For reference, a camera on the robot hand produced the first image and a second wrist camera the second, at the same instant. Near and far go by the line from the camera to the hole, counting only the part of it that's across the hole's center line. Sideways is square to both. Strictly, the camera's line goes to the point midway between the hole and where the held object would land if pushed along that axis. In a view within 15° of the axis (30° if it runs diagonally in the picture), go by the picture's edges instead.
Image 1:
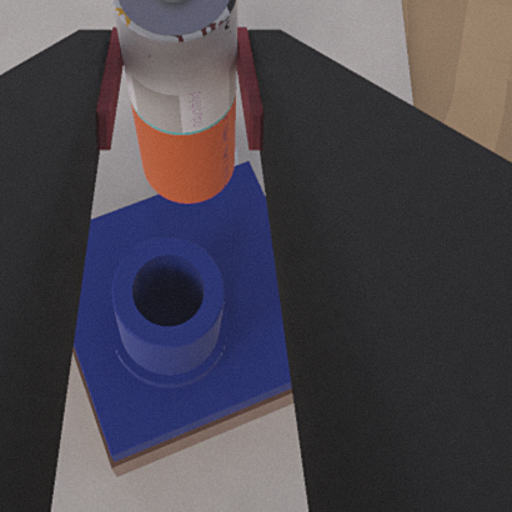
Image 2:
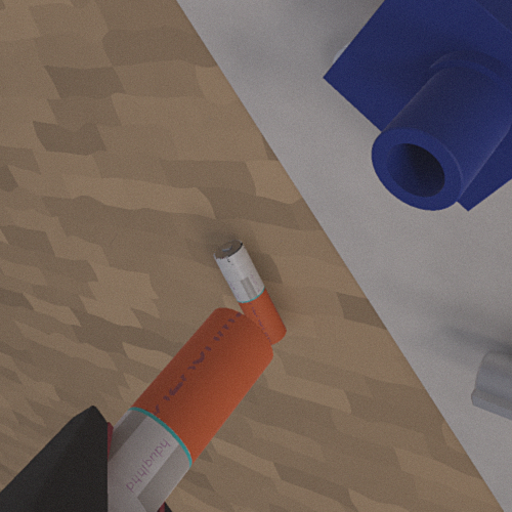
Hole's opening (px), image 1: (168, 290)
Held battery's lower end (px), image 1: (188, 160)
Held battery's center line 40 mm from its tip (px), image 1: (177, 30)
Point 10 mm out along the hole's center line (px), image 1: (167, 277)
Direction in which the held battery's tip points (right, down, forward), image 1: [0.04, 0.48, 0.87]
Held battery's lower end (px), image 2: (243, 334)
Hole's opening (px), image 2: (414, 170)
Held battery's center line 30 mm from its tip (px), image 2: (141, 459)
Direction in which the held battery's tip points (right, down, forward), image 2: [0.59, -0.54, 0.60]
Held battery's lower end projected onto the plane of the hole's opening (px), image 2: (393, 160)
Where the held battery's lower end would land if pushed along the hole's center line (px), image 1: (186, 270)

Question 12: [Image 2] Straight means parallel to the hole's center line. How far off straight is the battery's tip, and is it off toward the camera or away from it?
2°, toward the camera

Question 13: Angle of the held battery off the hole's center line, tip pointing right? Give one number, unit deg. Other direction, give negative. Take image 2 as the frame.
-1

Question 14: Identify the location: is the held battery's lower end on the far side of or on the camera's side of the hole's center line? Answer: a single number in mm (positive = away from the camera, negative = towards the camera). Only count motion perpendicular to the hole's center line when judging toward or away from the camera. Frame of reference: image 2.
2.0

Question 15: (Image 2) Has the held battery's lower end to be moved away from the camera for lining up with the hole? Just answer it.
No

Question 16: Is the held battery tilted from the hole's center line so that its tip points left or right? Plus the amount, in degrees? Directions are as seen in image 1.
Right, 2°

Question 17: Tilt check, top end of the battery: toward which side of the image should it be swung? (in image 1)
Right
